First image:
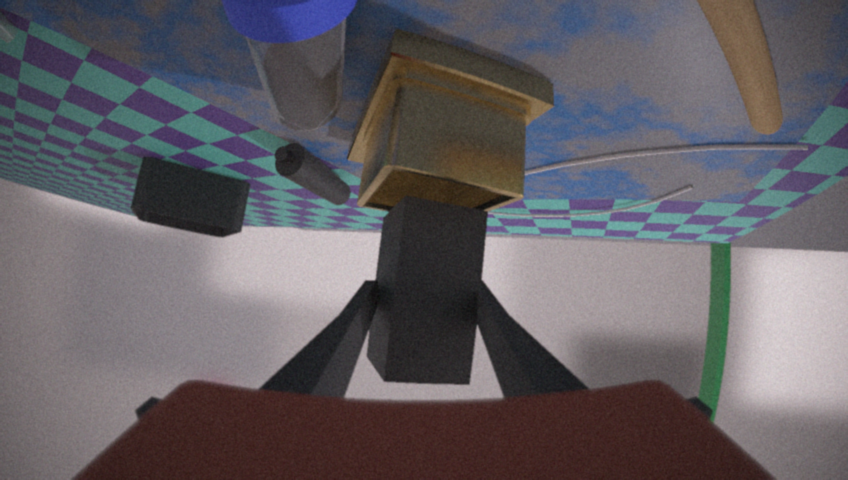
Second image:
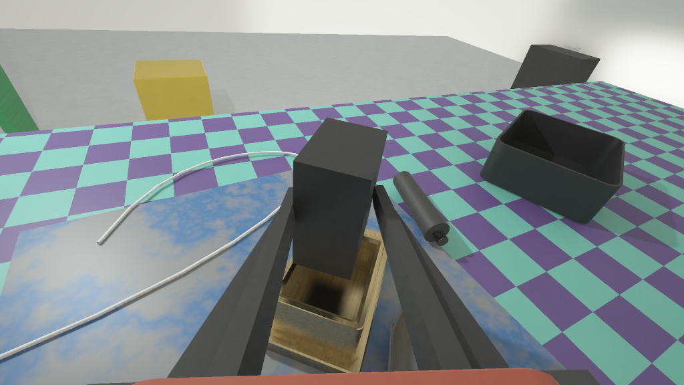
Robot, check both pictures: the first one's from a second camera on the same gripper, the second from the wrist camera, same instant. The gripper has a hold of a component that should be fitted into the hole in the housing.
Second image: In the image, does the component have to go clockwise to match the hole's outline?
Yes.
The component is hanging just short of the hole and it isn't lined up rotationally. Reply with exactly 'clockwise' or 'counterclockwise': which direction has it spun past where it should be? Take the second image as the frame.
counterclockwise
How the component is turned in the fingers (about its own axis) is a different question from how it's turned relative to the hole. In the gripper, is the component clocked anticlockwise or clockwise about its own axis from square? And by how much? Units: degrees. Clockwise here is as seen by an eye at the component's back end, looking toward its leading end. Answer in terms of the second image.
17° clockwise
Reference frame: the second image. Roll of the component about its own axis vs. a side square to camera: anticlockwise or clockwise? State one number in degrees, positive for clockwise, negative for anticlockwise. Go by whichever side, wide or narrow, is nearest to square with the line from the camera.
11
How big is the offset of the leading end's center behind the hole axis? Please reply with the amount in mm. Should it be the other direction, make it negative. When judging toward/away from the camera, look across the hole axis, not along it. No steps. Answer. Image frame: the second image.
15.8
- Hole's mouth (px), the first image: (429, 201)
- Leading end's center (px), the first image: (430, 214)
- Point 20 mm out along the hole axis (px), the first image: (423, 252)
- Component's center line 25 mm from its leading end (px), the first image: (423, 271)
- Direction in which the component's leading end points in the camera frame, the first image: [0.11, -0.98, 0.15]
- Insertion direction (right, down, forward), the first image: [0.11, -0.98, 0.15]
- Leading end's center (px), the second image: (332, 241)
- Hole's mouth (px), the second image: (334, 264)
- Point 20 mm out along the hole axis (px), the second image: (337, 241)
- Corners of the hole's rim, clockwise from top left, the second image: (317, 224), (377, 242), (355, 319), (280, 292)
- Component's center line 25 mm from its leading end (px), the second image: (337, 211)
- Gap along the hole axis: 1.3 mm
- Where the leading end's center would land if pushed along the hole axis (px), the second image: (332, 243)
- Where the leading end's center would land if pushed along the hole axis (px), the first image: (430, 211)
